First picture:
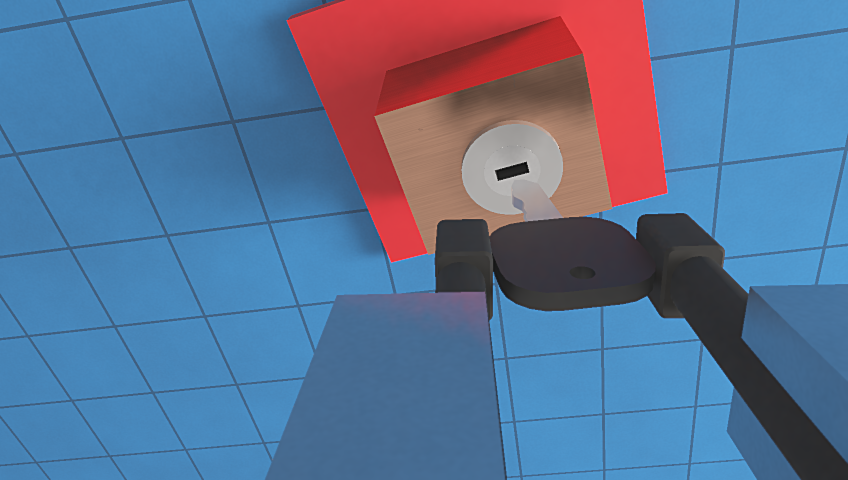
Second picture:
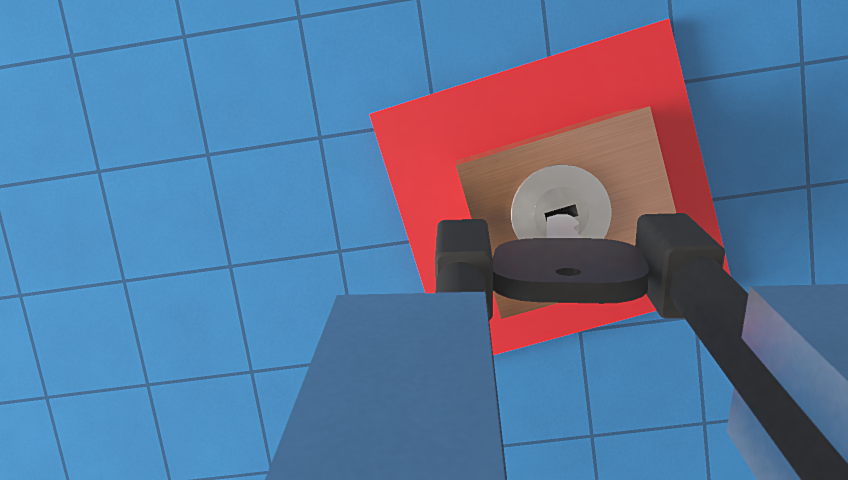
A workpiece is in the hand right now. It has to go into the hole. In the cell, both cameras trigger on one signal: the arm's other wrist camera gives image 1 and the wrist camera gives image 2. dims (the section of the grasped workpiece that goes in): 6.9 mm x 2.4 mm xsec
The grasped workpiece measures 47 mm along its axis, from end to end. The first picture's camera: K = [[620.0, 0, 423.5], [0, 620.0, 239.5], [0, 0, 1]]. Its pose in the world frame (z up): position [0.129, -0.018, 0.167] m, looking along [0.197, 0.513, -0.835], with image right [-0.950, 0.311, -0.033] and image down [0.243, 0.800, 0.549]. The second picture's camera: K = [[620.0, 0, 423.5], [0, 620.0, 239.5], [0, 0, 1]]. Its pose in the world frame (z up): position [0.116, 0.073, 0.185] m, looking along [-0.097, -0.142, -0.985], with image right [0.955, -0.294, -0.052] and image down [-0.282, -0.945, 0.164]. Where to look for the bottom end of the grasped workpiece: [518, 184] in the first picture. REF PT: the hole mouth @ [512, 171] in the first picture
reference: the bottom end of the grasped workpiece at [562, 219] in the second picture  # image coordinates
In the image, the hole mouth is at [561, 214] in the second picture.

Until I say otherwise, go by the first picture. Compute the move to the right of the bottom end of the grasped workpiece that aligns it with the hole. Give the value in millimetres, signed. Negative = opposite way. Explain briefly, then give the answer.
Leading end at [518, 184], hole at [512, 171]
Gap along the axis ≈ 7.0 mm
Pushed straight in, it lands at [516, 170]
Its miss has a component of 4.0 px to the right
Scale that way ≈ 4.42 px/mm
Offset = 4.0 / 4.42 = 0.9 mm
Answer: -0.9
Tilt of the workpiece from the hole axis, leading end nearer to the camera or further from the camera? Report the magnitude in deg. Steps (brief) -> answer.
Leading end at [518, 184]
30 mm back along its center line: [559, 247]
If it were straight, that would be at [534, 264]
The difference has a component of 10.3 px nearer to the camera
At about 4.57 px/mm, that's 10.3 / 4.57 = 2.3 mm
Its back end leans asin(2.3 / 30) = 4° that way, so its leading end points further from the camera
Answer: 4° further
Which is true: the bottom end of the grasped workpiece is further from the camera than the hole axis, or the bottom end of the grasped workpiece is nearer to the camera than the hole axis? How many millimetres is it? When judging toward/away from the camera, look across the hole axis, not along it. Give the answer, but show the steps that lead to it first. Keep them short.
Leading end at [518, 184], hole at [512, 171]
Gap along the axis ≈ 7.0 mm
Pushed straight in, it lands at [516, 170]
Its miss has a component of 0.2 px nearer to the camera
Scale that way ≈ 3.88 px/mm
Offset = 0.2 / 3.88 = 0.1 mm
Answer: 0.1 mm nearer
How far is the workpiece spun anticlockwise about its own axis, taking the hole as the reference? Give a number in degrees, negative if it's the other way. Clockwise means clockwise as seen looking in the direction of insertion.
-15
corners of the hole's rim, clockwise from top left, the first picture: [494, 170], [526, 161], [529, 172], [497, 180]
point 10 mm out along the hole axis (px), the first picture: [516, 192]
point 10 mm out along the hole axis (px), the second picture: [568, 220]
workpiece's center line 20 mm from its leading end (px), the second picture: [564, 244]
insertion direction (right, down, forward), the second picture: [0.05, -0.16, 0.99]
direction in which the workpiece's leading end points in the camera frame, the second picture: [0.19, -0.27, 0.94]
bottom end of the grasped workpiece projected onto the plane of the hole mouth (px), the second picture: [557, 215]
